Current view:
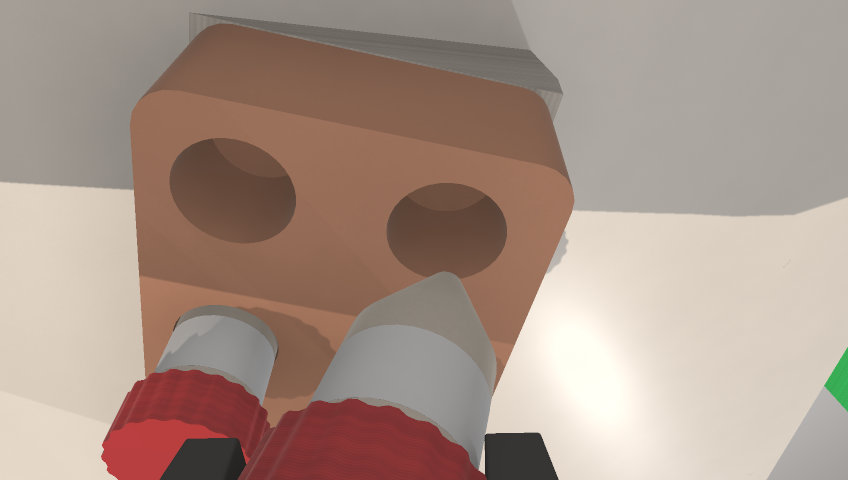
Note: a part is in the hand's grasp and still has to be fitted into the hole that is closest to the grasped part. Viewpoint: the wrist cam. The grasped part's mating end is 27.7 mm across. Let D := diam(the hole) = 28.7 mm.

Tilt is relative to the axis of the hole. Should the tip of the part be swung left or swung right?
It should be swung left.

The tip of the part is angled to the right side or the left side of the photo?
It is angled to the right side.

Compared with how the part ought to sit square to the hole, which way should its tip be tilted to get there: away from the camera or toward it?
Toward it

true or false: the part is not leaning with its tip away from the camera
false
